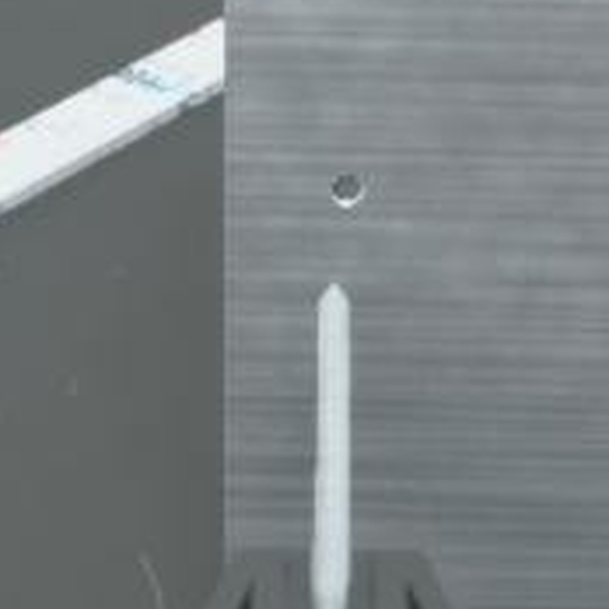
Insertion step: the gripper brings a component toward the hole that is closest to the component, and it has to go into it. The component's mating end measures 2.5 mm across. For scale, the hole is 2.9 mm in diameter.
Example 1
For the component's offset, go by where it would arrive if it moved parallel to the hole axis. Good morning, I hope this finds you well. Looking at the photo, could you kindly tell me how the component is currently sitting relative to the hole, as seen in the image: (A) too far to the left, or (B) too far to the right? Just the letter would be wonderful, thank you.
A
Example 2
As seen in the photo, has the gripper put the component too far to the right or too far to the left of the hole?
It has put it too far to the left.
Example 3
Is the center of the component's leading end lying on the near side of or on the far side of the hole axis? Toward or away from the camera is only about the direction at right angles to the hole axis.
Far side
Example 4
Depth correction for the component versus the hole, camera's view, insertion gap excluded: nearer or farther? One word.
nearer
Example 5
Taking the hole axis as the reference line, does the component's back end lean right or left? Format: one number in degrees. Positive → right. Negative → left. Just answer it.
0
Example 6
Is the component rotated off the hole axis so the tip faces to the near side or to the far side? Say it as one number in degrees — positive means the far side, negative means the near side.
5
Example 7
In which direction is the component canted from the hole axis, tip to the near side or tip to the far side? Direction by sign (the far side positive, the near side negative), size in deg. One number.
5
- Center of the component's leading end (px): (334, 285)
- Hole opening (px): (346, 189)
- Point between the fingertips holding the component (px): (329, 607)
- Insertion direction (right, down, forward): [0.00, -0.56, 0.83]
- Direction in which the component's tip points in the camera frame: [0.01, -0.48, 0.88]
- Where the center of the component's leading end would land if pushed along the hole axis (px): (334, 210)
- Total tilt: 5°
